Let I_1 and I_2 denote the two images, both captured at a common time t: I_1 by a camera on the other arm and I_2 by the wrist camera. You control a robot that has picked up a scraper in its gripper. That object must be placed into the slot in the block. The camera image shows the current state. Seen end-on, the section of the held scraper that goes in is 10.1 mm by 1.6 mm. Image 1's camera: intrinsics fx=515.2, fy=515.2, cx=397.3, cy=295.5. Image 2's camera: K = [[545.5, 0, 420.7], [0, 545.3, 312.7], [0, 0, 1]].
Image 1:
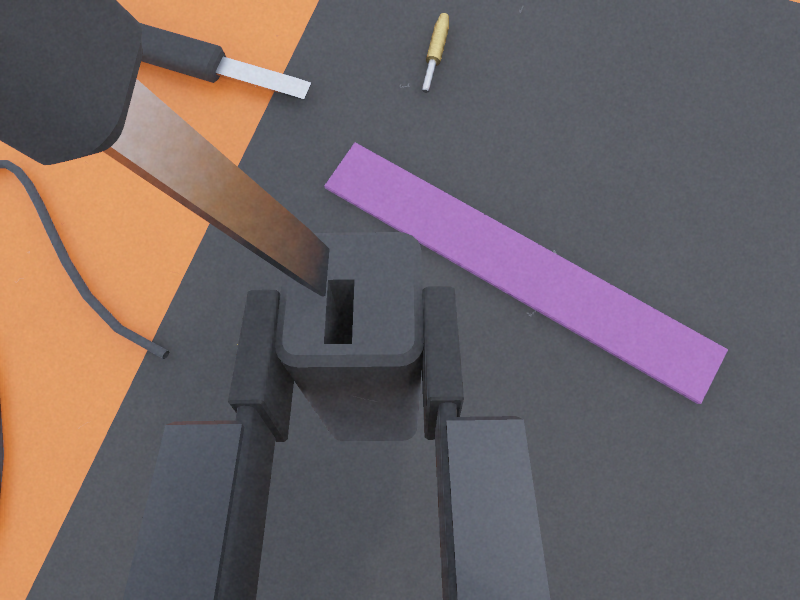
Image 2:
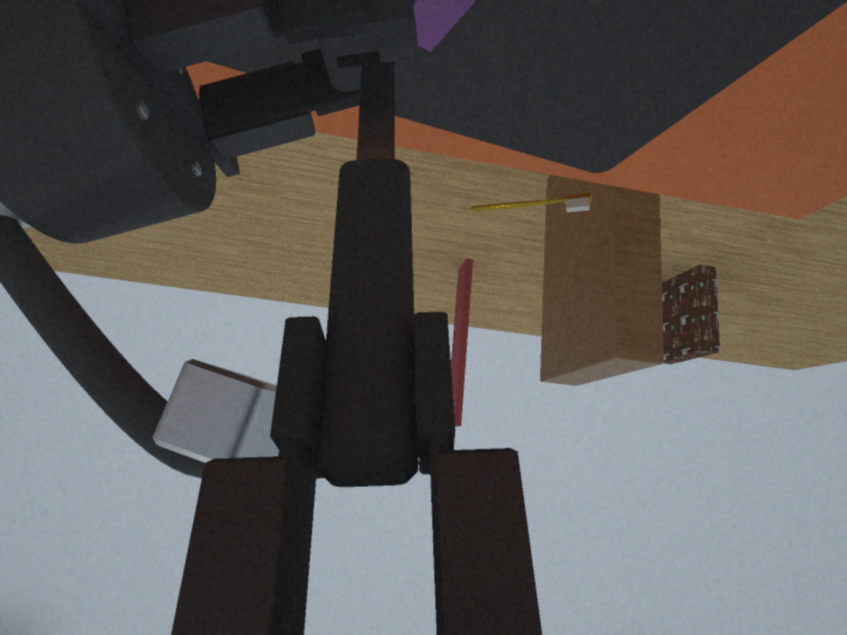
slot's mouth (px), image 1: [339, 310]
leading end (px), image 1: [325, 272]
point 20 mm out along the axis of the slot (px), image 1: [324, 259]
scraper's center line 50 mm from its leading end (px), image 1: [104, 102]
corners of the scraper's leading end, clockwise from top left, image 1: [325, 249], [329, 248], [325, 296], [321, 296]
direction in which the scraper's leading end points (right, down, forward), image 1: [0.36, 0.33, 0.87]
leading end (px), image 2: [378, 63]
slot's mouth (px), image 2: [358, 59]
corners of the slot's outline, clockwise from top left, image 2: [334, 57], [378, 50], [380, 62], [338, 68]
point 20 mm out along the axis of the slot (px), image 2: [365, 114]
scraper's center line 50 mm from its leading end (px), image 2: [375, 173]
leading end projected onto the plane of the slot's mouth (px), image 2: [376, 51]
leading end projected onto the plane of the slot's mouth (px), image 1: [328, 282]

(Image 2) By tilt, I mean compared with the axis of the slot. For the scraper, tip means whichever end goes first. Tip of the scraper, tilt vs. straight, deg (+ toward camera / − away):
-20.2°

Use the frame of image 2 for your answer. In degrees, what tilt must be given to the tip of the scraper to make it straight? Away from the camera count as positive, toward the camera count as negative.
-20.2°

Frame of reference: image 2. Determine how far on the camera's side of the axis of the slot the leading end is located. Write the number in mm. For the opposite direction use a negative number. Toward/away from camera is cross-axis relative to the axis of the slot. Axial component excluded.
2.8

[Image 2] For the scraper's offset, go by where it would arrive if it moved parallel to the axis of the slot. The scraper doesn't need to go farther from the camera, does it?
Yes, it does.

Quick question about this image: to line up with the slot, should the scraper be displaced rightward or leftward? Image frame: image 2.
It should be displaced leftward.

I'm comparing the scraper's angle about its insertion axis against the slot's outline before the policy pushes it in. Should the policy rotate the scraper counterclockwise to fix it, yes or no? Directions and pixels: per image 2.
Yes.
